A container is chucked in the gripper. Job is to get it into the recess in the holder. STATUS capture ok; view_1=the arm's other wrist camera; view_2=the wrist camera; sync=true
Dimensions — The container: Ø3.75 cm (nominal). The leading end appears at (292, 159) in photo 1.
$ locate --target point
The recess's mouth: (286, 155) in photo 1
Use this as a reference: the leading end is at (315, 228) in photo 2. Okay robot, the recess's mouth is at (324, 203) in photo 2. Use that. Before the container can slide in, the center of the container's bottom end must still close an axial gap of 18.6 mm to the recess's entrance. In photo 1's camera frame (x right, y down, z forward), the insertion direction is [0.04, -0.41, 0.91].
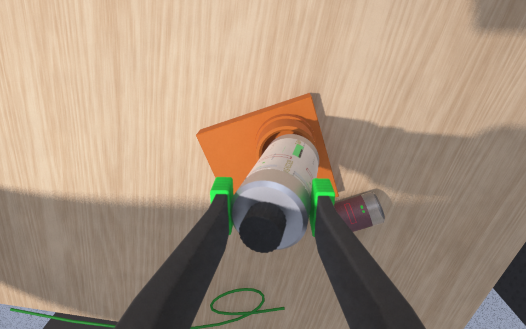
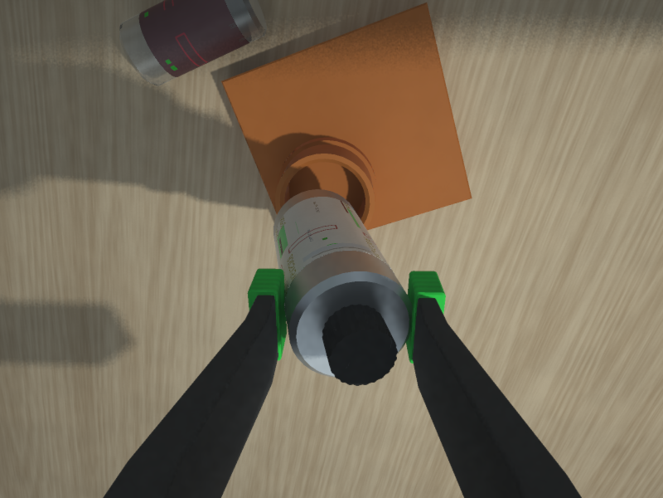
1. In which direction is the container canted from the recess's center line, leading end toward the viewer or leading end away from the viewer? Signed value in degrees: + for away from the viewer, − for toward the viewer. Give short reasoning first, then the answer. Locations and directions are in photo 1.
Leading end at (292, 159)
50 mm back along its center line: (278, 192)
If it were straight, that would be at (297, 195)
The difference has a component of 4.5 px toward the viewer
At about 1.61 px/mm, that's 4.5 / 1.61 = 2.8 mm
Its tail end leans asin(2.8 / 50) = 3° that way, so its leading end points away from the viewer
So: 3
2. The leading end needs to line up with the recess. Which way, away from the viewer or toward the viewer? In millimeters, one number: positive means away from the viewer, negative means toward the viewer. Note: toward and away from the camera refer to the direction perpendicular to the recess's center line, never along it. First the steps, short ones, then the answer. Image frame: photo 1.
Photo 1: leading end at (292, 159), recess at (286, 155)
Photo 2: leading end at (315, 228), recess at (324, 203)
Let g be the gap along the axis, d the offset away from photo 1's camera, and s the offset to the right in photo 1
s ≈ 3.9 mm
In photo 1 it looks 2.6 mm out along the axis: 0.39 g + 0.92 d - 0.02 s = 2.6
In photo 2 it looks 11.5 mm out along the axis: 0.32 g - 0.9 d + 0.28 s = 11.5
Solving: g = 18.6 mm, d = -5.0 mm
So: 5.0
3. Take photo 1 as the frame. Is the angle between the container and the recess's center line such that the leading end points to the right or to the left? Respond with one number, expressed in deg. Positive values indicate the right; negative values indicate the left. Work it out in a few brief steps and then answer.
Leading end at (292, 159)
50 mm back along its center line: (278, 192)
If it were straight, that would be at (297, 195)
The difference has a component of 18.9 px to the left
At about 1.85 px/mm, that's 18.9 / 1.85 = 10.2 mm
Its tail end leans asin(10.2 / 50) = 12° that way, so its leading end points to the right
So: 12
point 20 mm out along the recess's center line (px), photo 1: (287, 166)
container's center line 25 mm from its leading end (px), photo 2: (324, 253)
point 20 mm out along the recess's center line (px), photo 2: (322, 218)
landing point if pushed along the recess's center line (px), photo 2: (318, 214)
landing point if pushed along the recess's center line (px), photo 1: (290, 149)
